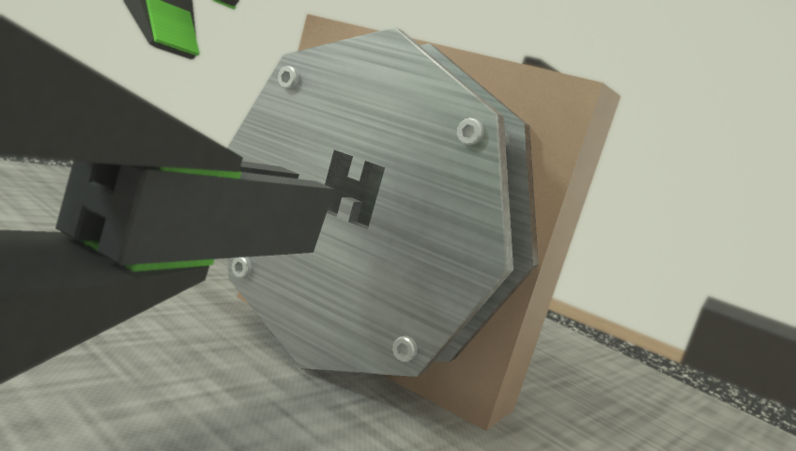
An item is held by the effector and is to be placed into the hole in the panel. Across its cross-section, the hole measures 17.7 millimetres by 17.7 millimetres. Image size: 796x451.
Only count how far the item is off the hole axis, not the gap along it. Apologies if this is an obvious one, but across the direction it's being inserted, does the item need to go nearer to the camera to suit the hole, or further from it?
nearer
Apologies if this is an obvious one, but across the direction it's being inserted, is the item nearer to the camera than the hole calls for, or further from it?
further
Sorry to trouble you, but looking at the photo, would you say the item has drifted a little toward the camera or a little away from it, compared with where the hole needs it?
away
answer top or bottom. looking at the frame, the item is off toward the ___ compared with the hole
bottom
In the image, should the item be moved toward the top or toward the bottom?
Top
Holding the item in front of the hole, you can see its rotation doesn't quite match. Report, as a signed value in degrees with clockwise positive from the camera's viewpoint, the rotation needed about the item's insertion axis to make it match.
-2 degrees
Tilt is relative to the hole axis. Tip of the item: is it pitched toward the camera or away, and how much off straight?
Away, 5°
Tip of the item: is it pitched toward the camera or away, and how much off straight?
Away, 5°
